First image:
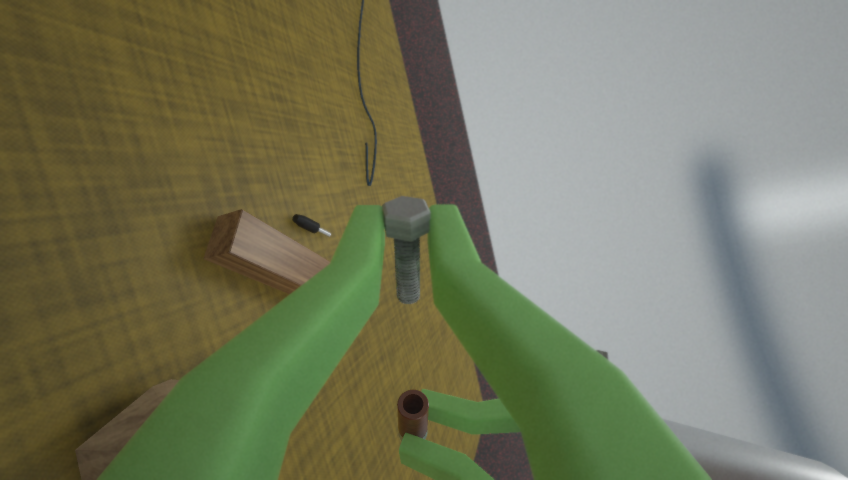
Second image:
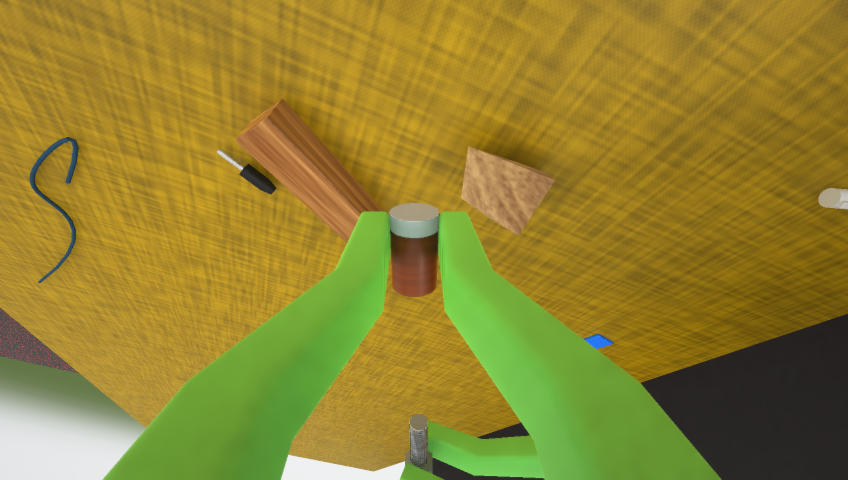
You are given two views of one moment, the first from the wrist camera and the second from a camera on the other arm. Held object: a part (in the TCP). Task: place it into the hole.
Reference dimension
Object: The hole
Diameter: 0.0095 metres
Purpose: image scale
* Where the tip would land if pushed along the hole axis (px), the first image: (408, 406)
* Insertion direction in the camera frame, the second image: [0.00, -0.90, -0.44]
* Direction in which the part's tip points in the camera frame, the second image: [0.00, -0.89, -0.46]
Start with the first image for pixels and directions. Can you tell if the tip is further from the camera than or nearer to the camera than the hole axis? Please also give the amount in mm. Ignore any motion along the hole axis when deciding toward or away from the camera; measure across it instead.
Nearer, 1.3 mm
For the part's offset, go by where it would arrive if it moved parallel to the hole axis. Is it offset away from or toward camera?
Toward
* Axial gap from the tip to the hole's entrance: 69.0 mm
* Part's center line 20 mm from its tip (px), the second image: (418, 451)
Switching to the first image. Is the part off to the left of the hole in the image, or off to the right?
It's off to the left.
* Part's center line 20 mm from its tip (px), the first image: (407, 248)
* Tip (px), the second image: (418, 421)
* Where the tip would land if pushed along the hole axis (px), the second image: (420, 282)
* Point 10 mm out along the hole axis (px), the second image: (414, 309)
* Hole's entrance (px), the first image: (413, 403)
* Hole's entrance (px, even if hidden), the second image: (414, 284)
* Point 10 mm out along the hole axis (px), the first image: (413, 391)
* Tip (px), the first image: (408, 296)
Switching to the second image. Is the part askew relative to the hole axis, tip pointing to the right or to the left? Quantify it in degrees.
0°
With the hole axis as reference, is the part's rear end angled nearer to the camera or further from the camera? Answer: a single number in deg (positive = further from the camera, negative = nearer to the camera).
1
